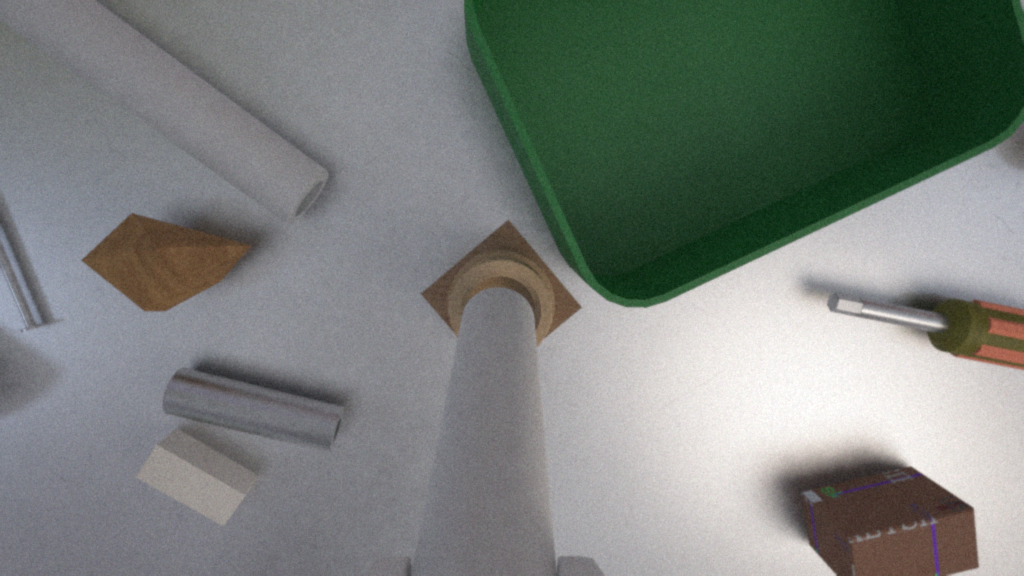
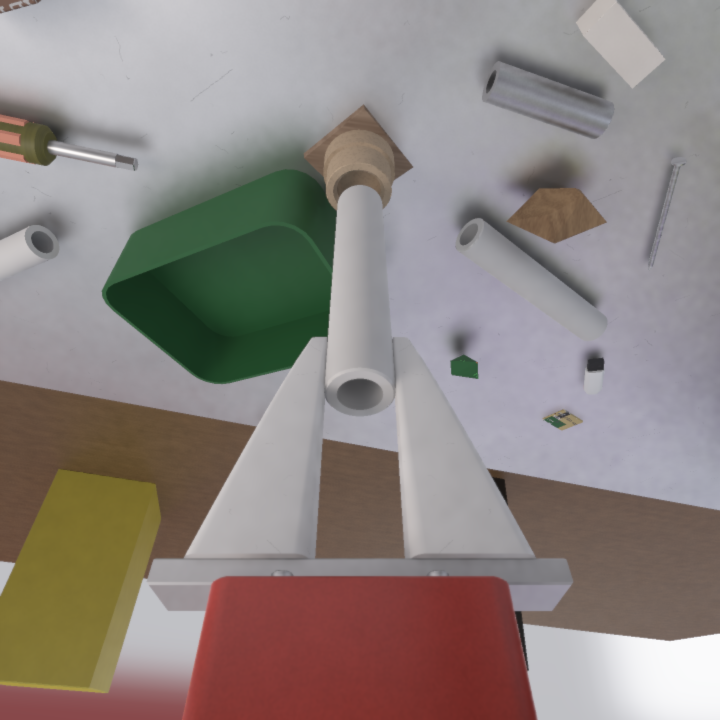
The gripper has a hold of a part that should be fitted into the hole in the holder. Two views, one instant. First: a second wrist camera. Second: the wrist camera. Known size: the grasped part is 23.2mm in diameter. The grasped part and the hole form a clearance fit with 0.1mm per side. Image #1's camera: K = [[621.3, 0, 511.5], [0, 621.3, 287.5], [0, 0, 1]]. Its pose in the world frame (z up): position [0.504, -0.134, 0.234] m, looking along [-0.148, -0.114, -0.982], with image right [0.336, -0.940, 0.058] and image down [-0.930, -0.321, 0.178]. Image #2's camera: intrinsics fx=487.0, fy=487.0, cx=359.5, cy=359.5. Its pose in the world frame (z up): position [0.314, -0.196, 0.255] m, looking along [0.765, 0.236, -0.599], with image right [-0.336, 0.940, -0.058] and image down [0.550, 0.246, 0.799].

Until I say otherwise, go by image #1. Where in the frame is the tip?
(498, 321)
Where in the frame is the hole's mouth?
(500, 311)
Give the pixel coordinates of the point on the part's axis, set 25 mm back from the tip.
(496, 355)
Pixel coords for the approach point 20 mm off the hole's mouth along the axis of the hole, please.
(500, 321)
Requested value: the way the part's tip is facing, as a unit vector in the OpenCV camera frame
[0.00, -0.34, 0.94]
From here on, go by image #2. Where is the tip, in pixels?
(359, 206)
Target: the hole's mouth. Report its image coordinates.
(358, 192)
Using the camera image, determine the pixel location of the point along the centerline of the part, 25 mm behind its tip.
(359, 230)
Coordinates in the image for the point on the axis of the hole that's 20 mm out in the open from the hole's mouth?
(358, 217)
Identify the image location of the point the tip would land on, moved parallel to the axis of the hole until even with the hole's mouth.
(360, 190)
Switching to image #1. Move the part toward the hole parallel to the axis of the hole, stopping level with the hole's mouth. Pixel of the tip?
(498, 314)
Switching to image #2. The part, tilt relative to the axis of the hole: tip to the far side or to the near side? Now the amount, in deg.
13° to the far side
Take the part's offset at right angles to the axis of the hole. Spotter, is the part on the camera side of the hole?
Yes
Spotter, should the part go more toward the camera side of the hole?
No
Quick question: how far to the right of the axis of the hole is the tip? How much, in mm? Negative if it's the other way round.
1
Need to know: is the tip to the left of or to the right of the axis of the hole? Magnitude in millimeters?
1 mm right
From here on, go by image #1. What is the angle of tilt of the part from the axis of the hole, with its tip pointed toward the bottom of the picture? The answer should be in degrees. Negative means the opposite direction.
-13
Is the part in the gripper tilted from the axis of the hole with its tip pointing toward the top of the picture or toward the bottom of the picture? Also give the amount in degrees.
13° up
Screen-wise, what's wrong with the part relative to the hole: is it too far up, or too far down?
It's too far down on the screen.
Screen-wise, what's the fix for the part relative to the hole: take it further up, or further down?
Take it further up on the screen.
